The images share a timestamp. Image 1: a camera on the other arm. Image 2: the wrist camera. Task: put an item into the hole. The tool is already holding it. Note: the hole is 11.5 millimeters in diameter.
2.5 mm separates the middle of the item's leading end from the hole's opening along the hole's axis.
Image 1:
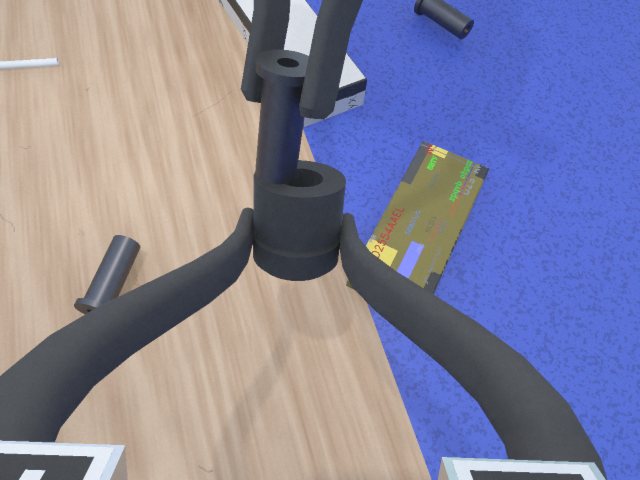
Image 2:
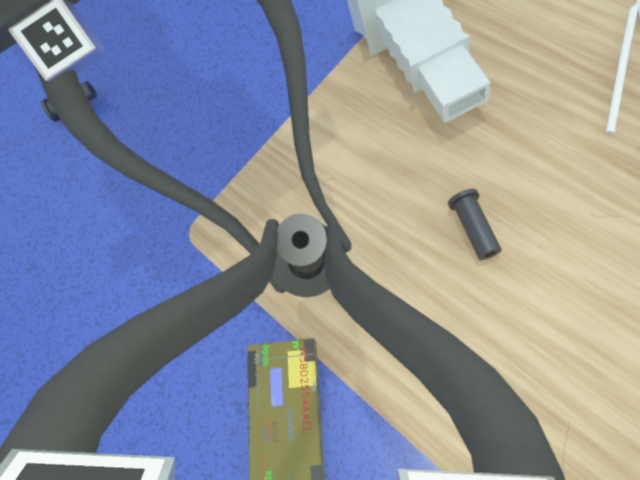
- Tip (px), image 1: [275, 172]
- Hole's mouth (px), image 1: [300, 177]
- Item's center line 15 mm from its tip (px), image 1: [282, 115]
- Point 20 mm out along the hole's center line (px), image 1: [304, 95]
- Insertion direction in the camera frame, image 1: [-0.07, 0.87, 0.50]
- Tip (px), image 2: [315, 241]
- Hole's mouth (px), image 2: [306, 260]
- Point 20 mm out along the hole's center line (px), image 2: [306, 270]
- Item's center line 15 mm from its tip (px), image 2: [307, 240]
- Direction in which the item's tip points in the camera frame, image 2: [0.14, 0.02, 0.99]
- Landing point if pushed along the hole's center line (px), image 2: [315, 240]
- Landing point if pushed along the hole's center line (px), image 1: [275, 182]
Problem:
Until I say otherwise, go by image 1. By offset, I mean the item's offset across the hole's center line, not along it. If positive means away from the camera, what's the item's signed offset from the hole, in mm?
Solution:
-4 mm
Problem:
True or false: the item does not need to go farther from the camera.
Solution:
False
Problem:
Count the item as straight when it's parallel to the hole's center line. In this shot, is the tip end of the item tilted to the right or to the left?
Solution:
It's tilted to the left.
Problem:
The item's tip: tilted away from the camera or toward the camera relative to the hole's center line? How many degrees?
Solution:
10.6 degrees away
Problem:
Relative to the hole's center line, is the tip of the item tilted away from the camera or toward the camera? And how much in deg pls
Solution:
10.6 degrees away
